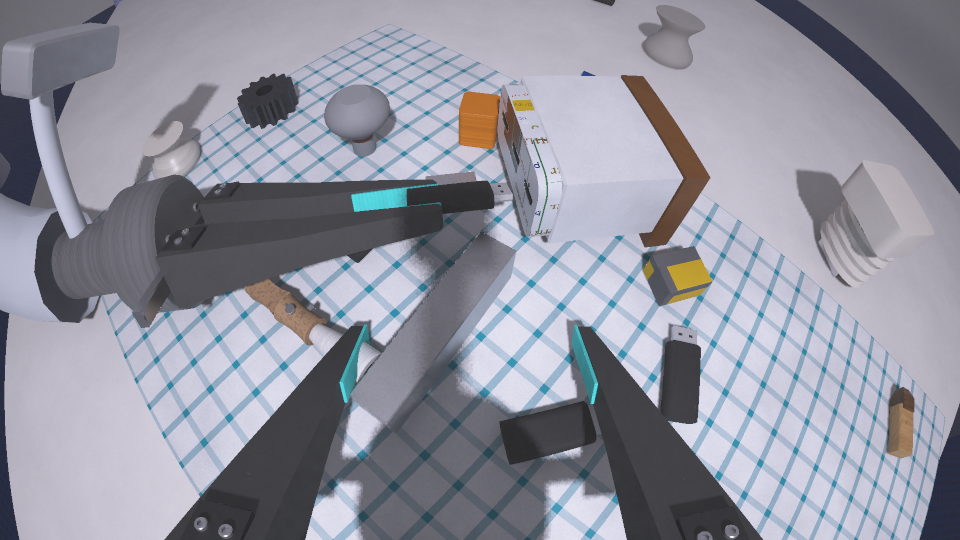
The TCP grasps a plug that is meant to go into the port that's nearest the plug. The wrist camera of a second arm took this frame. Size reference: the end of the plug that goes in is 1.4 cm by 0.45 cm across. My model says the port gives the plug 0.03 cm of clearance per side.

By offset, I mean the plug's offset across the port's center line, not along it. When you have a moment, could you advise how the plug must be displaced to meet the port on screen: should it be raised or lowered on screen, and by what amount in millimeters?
Lowered, 1 mm

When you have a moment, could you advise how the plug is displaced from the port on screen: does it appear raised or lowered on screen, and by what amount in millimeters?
Raised, 1 mm

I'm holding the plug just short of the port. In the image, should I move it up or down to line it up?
down

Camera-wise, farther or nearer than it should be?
Farther

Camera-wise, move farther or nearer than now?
Nearer

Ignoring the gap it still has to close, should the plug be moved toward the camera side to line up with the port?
Yes
